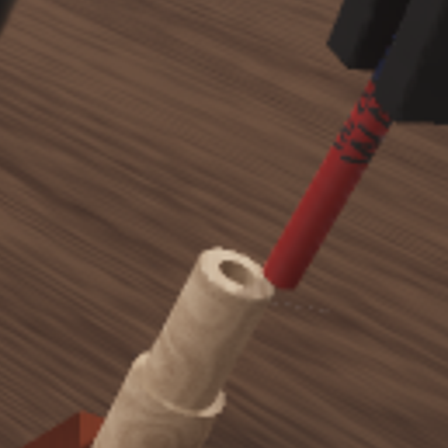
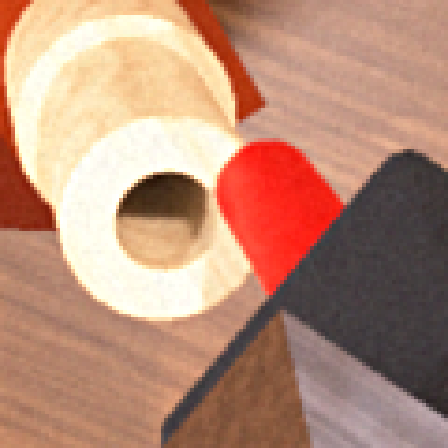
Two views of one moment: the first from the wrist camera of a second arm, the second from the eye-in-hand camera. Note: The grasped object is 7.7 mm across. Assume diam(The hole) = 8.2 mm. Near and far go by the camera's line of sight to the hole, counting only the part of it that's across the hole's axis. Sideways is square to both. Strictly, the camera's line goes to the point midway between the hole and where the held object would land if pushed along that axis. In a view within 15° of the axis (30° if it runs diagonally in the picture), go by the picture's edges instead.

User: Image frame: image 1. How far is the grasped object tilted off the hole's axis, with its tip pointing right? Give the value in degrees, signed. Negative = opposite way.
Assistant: -1

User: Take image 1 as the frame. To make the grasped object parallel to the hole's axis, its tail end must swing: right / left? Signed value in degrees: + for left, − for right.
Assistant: 1

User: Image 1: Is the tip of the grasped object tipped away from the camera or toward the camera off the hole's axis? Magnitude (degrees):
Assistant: 0°
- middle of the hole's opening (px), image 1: (238, 273)
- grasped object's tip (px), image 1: (278, 279)
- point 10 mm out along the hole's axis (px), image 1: (259, 233)
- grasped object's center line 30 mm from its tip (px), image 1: (348, 158)
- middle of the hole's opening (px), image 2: (166, 221)
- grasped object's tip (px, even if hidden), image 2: (264, 186)
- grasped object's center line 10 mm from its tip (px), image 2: (292, 227)
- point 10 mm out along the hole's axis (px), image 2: (184, 263)
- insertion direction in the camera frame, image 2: [-0.08, -0.38, 0.92]
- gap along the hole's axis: 2.1 mm
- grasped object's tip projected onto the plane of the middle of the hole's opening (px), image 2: (259, 178)
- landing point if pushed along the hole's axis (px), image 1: (273, 288)
